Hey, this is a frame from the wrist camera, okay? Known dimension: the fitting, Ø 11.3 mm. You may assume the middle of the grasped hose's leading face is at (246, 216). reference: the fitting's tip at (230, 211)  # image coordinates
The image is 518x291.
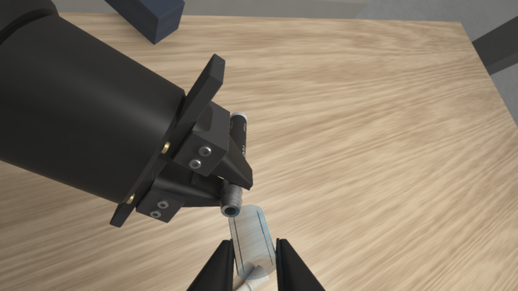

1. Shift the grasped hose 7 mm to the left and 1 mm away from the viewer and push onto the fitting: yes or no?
No. Tilt the grasped hose's tail end 12° to the left, pivoting on its leading end. Then make that move, and slide it straight on.

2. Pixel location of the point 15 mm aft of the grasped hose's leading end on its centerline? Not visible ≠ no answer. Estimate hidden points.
(252, 244)

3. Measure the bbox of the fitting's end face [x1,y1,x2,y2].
[221, 204, 239, 217]

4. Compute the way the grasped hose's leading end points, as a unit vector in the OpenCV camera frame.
[-0.22, -0.56, 0.80]

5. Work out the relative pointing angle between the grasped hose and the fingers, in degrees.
12

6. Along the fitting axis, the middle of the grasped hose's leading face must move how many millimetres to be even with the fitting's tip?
4 mm

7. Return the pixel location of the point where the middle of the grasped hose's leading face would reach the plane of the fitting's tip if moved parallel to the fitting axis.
(246, 210)

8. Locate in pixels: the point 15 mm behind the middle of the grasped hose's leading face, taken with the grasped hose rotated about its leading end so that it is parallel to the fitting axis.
(245, 245)

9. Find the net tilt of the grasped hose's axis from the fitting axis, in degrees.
12
